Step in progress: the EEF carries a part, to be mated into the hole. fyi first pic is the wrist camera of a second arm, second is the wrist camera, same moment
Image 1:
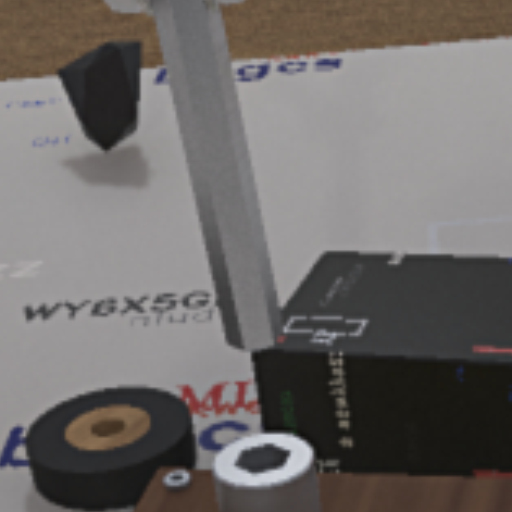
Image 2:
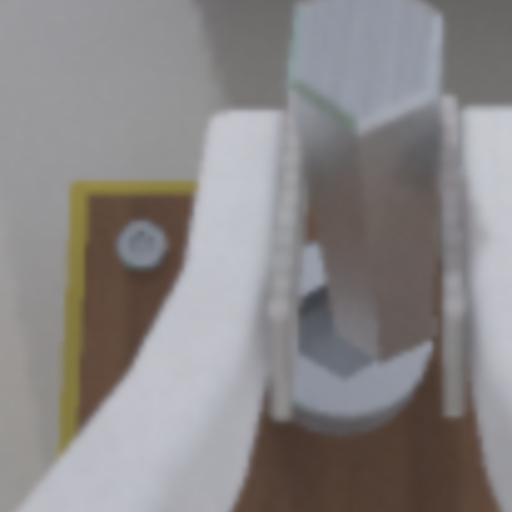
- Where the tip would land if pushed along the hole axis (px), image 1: (275, 467)
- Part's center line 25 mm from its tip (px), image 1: (224, 187)
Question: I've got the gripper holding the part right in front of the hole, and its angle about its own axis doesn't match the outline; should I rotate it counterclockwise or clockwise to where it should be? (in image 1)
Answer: Rotate it 5° counterclockwise.
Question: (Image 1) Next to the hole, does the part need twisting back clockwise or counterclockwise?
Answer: counterclockwise
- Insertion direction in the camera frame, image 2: [-0.08, 0.37, 0.93]
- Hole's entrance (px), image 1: (262, 458)
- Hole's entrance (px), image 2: (344, 325)
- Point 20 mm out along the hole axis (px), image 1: (245, 349)
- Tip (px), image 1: (256, 340)
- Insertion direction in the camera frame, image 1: [0.09, 0.85, 0.51]
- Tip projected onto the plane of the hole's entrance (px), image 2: (376, 354)
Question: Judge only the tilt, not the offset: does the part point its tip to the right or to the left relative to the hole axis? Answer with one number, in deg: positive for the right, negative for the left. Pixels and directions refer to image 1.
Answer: +3
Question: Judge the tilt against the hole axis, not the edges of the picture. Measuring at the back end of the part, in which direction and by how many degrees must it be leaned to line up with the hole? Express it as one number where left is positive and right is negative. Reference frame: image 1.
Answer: -3°
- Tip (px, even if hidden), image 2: (386, 309)
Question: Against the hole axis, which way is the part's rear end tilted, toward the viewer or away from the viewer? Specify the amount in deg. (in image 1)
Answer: 1° away
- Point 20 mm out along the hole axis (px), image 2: (350, 284)
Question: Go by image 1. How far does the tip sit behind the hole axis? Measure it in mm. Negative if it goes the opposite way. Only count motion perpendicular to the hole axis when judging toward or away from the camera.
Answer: -3.4
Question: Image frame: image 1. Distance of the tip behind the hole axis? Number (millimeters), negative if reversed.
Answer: -3.4
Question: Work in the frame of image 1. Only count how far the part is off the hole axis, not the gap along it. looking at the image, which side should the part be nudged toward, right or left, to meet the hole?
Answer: left
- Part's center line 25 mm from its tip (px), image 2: (381, 247)
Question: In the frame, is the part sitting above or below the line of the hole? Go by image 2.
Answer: Below
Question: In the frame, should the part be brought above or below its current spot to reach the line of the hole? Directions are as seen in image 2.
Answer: Above
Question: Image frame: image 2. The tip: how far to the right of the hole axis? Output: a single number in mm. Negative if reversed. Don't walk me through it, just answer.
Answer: +2.9
